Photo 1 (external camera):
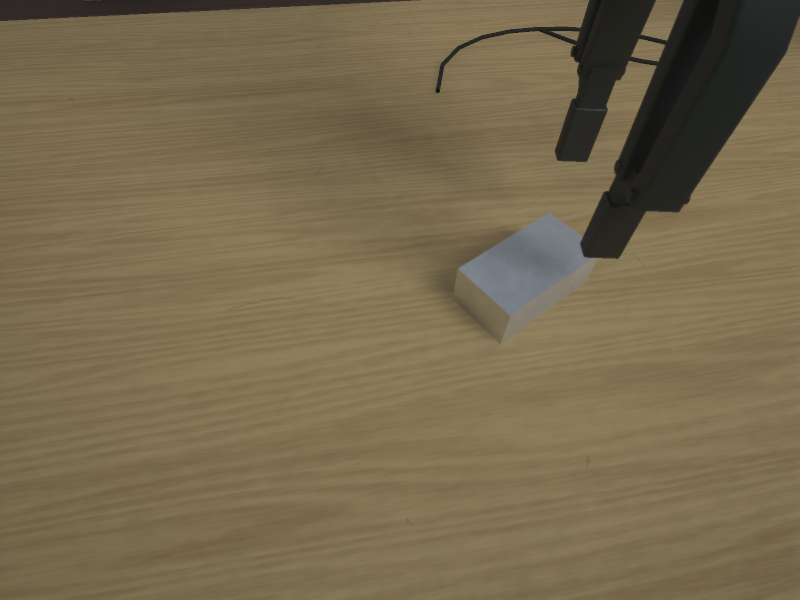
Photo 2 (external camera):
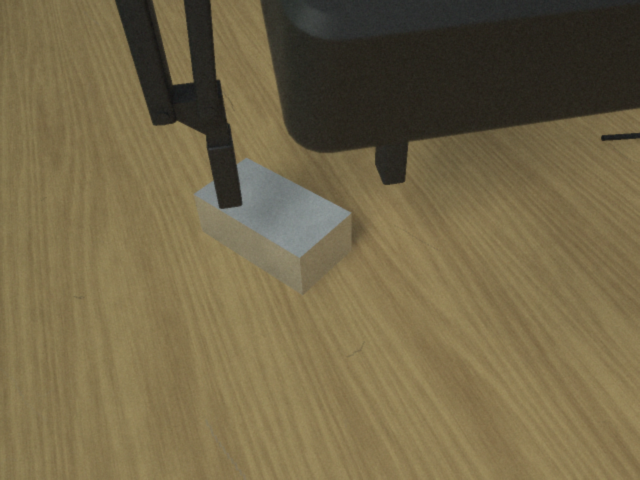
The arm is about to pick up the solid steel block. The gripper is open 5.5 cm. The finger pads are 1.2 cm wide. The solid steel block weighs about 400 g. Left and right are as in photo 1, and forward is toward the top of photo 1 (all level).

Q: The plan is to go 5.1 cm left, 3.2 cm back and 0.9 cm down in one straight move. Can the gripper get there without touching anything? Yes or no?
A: Yes
